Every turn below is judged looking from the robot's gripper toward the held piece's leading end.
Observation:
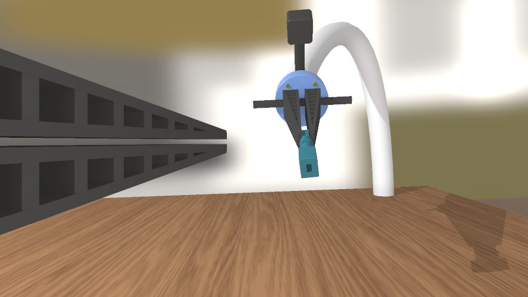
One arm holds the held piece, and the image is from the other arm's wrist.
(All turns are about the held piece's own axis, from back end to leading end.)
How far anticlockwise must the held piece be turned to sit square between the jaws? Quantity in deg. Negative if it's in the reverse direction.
5
